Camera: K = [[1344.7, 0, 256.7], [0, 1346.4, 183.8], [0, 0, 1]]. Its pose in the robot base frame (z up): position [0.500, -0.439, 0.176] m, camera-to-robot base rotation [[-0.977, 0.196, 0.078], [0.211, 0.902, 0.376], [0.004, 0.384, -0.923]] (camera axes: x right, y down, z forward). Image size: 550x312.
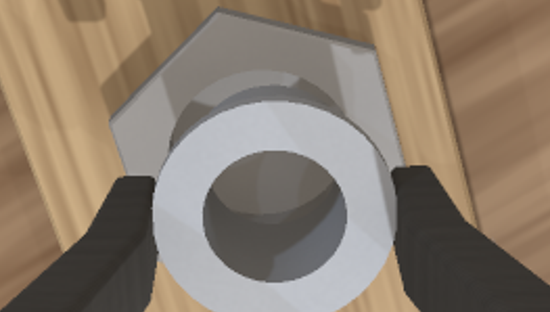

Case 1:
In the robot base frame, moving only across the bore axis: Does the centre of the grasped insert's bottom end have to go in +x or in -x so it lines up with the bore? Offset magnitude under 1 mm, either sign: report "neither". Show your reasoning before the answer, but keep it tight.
Move right ≈ -1.3 mm, along [-0.98, 0.18, 0.00]
Move away from the camera ≈ 0.4 mm, along [0.18, 0.98, 0.00]
x: -1.3 × -0.98 + 0.4 × 0.18 = 1.3 mm
Answer: +x
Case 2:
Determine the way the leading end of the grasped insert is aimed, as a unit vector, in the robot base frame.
[0.00, 0.00, -1.00]
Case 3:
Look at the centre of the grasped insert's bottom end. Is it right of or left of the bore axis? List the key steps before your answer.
Leading end at [272, 163], bore at [262, 160]
Gap along the axis ≈ 2.3 mm
Pushed straight in, it lands at [272, 157]
Its miss has a component of 9.9 px right
Scale that way ≈ 7.82 px/mm
Offset = 9.9 / 7.82 = 1.3 mm
Answer: Right
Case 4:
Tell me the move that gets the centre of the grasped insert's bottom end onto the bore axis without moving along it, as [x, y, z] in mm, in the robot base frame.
[1.3, 0.2, 0.0]
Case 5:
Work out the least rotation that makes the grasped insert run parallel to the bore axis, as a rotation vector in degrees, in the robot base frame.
[0, 0, 0]
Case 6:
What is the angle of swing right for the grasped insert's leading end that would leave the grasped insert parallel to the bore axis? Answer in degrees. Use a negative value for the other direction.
0
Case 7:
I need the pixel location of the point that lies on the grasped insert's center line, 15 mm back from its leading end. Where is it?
[274, 211]
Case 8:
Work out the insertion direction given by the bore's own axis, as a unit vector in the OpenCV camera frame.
[0.00, -0.38, 0.92]
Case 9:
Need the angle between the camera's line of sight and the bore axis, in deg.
22°
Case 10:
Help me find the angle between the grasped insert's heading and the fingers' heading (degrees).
0°
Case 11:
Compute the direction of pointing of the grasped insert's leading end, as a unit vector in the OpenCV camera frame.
[0.00, -0.38, 0.92]
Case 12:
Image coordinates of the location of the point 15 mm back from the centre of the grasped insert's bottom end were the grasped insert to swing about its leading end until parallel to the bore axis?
[274, 211]
